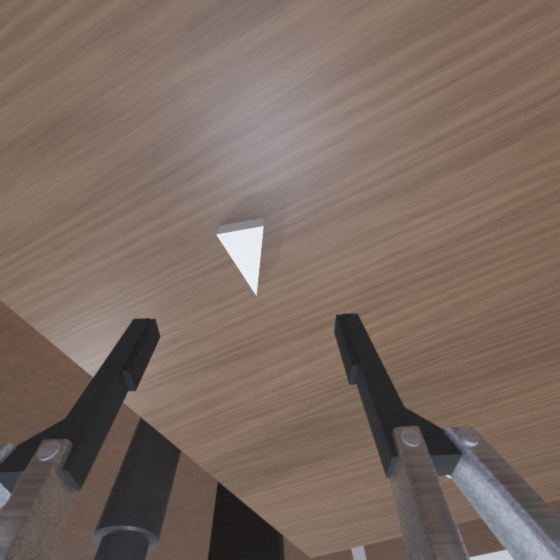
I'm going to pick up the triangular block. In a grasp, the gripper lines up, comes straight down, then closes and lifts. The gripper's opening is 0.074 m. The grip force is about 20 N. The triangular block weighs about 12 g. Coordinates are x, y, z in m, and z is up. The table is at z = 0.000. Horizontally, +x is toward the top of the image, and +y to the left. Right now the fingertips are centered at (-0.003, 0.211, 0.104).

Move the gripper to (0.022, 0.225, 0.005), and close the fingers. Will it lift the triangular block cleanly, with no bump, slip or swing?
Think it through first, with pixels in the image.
Open fingertips: (176, 200) and (288, 199)
Their height above the table: 0.005 m
Way in: clear.
Between the pads: nothing. They close 0.009 m to the side of it.
Answer: No
